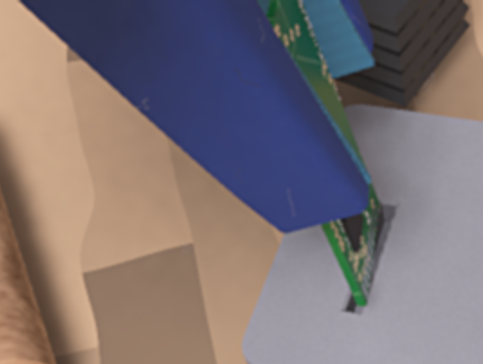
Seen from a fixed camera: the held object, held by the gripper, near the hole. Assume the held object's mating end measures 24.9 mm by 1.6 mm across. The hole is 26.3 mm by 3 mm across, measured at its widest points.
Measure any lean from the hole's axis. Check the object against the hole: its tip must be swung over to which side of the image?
Left
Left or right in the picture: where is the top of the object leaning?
Left
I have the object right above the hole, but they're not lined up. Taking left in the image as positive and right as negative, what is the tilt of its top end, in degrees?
8.1°
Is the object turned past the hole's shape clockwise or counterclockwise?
counterclockwise
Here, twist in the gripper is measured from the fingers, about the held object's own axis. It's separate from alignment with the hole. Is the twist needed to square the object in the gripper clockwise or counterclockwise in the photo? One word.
counterclockwise
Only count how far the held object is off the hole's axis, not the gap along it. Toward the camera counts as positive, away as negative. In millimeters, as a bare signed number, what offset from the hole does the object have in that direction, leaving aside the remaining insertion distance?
2.0
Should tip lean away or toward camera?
away
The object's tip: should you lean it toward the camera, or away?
away
